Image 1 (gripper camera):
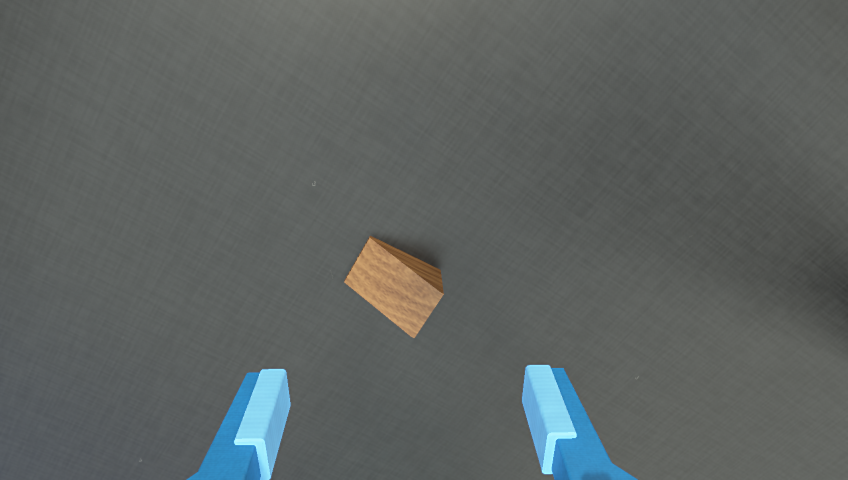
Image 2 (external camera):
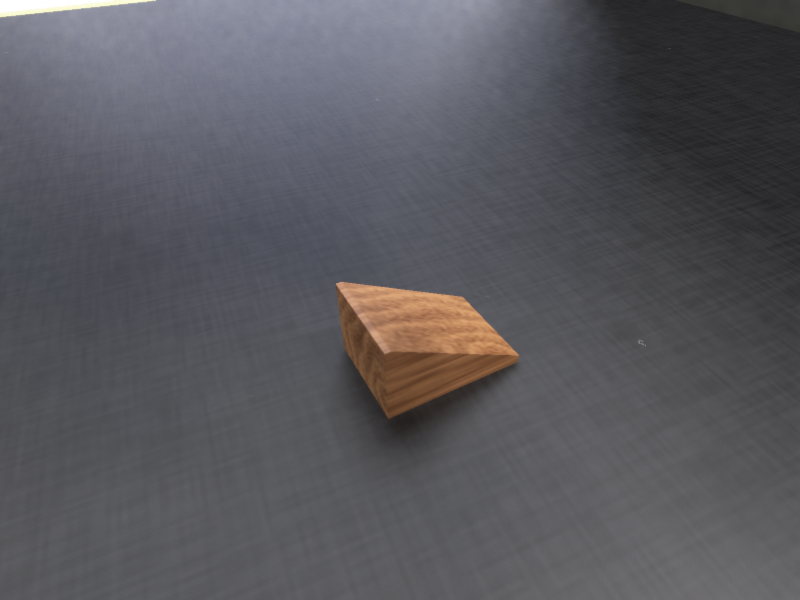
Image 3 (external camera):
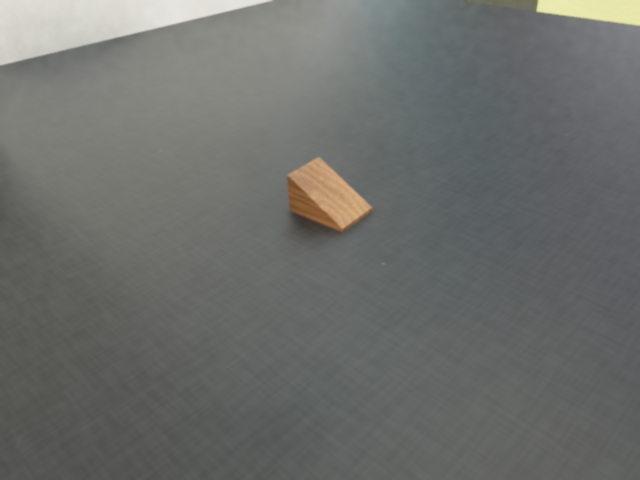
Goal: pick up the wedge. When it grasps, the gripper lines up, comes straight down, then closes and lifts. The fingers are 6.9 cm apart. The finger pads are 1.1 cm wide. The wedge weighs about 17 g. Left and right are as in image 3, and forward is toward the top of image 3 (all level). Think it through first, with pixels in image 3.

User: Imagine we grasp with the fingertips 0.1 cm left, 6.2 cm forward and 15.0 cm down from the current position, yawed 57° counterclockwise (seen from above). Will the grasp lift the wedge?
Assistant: Open fingertips: (268, 202) and (335, 167)
Their height above the table: 1.8 cm
Way in: clear.
The fingers overlap it by 1.1 cm from their tips.
Width at the pads: 3.5 cm
Once gripped, the pads press on it head-on.
Weight: about 17 g
Center of mass: (322, 196), 1.5 cm horizontally from the middle of where it's gripped
The pads can hold that.
Answer: Yes
